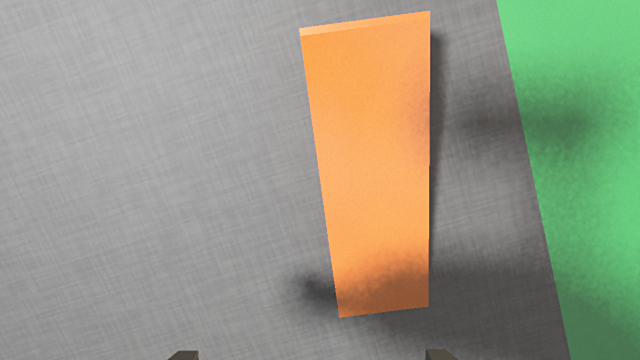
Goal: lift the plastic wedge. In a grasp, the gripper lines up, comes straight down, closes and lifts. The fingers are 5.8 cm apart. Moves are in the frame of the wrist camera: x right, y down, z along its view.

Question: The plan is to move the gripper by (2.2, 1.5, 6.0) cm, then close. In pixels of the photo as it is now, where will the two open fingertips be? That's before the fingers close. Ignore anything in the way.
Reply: (297, 333) and (445, 332)

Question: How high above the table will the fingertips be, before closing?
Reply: 1.1 cm

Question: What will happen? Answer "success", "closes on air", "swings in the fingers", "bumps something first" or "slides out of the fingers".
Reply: closes on air

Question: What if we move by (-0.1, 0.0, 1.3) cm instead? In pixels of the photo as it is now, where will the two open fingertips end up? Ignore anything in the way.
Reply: (208, 338) and (412, 337)

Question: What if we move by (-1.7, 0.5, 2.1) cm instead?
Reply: (163, 345) and (354, 344)

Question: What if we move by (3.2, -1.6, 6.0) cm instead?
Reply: (322, 254) and (470, 253)

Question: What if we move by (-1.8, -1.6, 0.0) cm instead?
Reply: (126, 293) and (353, 292)
